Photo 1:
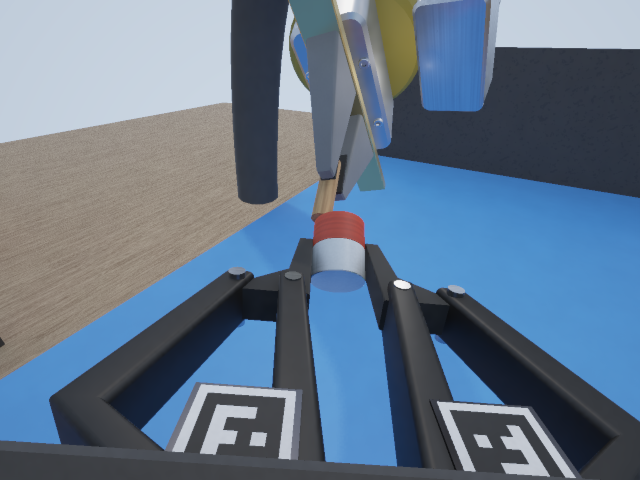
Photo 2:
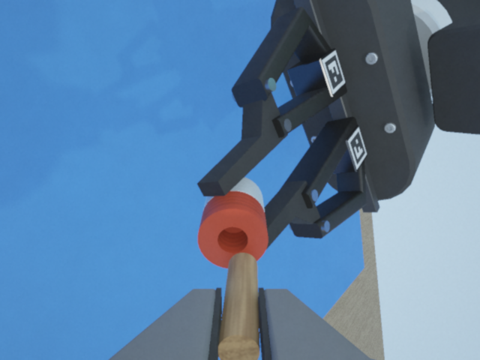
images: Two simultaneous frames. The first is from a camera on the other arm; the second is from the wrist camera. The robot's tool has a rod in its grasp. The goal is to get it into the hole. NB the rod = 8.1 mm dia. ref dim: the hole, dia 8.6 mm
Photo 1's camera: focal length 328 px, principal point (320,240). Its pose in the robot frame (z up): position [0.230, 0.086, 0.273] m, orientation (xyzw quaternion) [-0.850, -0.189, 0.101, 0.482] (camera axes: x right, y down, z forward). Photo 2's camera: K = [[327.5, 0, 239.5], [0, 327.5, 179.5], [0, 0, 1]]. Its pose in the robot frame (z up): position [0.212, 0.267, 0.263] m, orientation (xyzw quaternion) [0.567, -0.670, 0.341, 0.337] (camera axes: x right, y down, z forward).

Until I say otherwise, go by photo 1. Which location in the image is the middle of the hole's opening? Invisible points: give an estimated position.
(339,225)
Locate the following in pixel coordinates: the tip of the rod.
(321,219)
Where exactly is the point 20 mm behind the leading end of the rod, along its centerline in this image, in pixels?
(328,181)
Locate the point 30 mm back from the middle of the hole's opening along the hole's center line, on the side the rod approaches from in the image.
(341,169)
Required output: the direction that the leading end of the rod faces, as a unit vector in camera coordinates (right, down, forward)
[-0.16, 0.85, -0.51]
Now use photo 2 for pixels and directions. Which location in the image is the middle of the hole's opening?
(232,240)
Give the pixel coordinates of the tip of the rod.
(242,265)
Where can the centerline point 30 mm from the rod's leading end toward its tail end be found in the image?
(238,349)
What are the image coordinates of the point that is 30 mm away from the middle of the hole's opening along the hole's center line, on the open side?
(228,325)
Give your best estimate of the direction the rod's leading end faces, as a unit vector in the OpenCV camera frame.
[0.04, -0.29, 0.96]
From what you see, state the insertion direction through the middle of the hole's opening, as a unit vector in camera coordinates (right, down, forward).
[0.00, -0.39, 0.92]
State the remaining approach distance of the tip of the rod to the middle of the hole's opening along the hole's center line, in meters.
0.0024 m
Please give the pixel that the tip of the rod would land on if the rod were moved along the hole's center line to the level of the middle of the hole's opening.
(242,260)
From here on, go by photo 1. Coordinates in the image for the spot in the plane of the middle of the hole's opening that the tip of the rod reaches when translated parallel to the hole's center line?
(320,224)
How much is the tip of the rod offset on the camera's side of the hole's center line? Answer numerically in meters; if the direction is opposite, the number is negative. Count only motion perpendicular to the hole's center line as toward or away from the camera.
0.0004
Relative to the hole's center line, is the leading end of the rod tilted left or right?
left
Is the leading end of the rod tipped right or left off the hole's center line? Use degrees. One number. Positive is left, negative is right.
6
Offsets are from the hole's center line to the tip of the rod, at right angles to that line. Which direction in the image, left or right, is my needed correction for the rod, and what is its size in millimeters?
Right, 7.4 mm
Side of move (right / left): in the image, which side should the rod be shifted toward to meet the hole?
Right
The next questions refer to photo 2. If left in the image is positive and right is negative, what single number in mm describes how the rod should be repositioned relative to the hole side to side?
+3.0 mm
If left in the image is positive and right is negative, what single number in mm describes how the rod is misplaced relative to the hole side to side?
-3.0 mm
